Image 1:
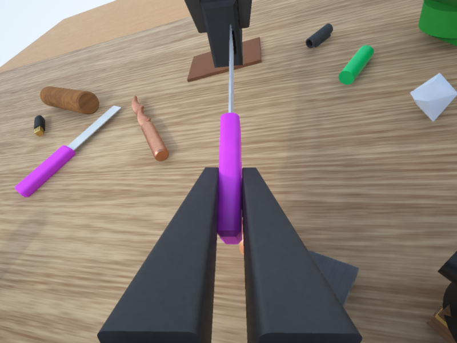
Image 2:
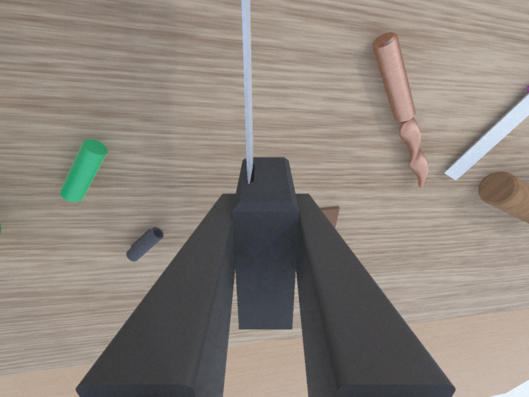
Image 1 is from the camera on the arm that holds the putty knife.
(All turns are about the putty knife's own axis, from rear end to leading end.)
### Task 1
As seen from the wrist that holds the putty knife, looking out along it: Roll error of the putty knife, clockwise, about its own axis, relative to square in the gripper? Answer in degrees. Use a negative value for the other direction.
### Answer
-6
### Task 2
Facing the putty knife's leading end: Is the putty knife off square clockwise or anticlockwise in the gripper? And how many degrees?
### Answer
Clockwise, 6°
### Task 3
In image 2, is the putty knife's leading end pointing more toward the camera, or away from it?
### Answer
Away
